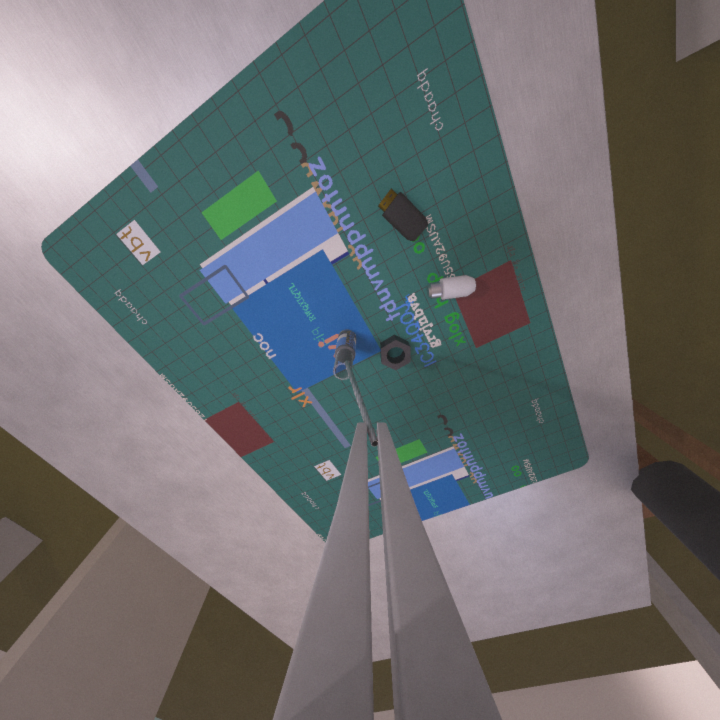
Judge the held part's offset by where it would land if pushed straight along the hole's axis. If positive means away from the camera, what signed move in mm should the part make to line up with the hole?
+9.6 mm
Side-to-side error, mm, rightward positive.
2.7 mm
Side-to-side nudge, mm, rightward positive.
-2.7 mm
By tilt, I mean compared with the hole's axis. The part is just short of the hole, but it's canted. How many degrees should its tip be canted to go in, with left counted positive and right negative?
-12°
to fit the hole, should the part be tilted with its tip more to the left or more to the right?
right
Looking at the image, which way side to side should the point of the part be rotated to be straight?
Right
